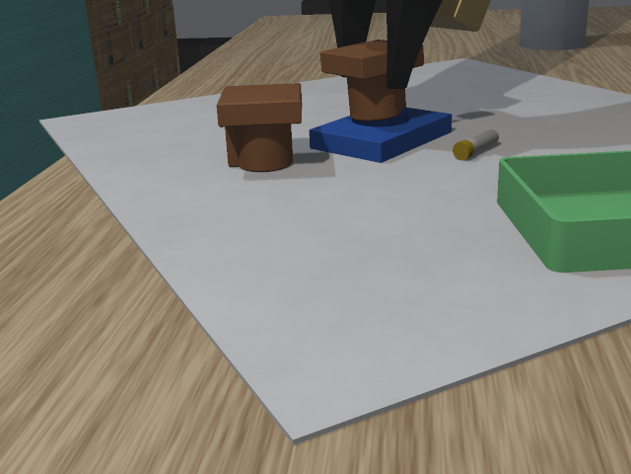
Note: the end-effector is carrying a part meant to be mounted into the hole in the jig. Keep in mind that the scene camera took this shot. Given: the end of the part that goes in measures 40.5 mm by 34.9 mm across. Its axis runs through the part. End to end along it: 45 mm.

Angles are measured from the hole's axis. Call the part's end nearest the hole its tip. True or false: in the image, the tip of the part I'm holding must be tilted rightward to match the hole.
False
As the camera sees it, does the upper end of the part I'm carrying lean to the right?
No
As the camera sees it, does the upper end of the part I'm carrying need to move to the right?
Yes
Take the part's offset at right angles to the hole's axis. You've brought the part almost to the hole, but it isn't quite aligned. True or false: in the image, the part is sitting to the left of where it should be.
True
